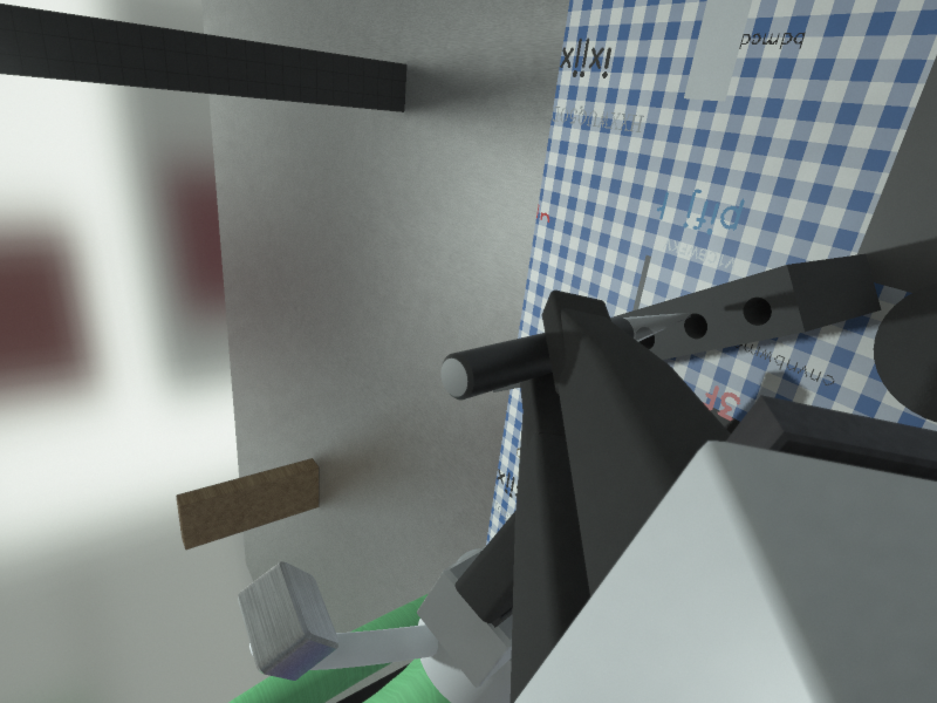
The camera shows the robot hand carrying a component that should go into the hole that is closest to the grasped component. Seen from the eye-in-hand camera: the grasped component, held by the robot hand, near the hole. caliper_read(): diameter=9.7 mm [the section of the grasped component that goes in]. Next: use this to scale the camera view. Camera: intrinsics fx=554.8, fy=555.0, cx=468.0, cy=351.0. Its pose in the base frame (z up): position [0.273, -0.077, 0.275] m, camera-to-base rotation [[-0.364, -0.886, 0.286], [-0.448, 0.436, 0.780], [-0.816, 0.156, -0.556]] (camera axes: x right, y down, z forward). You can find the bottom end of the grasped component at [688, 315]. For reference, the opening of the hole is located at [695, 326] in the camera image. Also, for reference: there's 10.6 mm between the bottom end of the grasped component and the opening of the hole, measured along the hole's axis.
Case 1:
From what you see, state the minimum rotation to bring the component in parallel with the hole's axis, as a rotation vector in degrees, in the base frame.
[-8, 4, 0]
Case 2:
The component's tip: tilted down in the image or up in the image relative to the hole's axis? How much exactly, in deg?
Up, 2°
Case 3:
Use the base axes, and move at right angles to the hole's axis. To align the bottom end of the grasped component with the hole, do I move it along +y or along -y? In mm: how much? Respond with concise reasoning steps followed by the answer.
Move down in the image ≈ 4.8 mm, along [-0.95, 0.31, 0.00]
Move farther from the camera ≈ 5.1 mm, along [0.31, 0.95, 0.00]
y: 4.8 × 0.31 + 5.1 × 0.95 = 6.3 mm
Answer: +y, 6.3 mm
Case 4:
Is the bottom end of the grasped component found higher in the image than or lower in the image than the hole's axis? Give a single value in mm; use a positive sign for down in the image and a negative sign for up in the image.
-4.8
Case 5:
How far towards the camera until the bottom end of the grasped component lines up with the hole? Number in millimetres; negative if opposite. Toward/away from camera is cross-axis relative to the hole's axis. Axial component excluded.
-5.1
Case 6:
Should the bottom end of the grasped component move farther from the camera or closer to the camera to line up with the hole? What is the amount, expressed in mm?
Farther, 5.1 mm
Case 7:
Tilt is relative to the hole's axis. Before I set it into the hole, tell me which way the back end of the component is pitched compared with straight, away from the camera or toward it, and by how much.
Toward the camera by 9°
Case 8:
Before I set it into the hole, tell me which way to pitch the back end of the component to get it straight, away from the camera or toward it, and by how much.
Away from the camera by 9°
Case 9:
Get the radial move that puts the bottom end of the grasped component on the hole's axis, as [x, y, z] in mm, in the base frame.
[-2.9, 6.3, 0.0]
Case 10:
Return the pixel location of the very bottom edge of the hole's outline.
[698, 338]
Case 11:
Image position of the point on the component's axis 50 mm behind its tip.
[616, 334]
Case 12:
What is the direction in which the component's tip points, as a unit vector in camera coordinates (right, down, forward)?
[0.72, -0.16, 0.68]
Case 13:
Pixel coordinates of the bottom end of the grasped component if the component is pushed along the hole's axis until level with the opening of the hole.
[704, 311]
